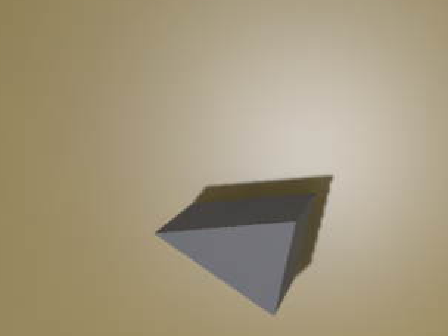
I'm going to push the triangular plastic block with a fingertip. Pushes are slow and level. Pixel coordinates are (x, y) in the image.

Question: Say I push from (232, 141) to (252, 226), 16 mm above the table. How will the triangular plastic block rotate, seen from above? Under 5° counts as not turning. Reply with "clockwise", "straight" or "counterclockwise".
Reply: straight
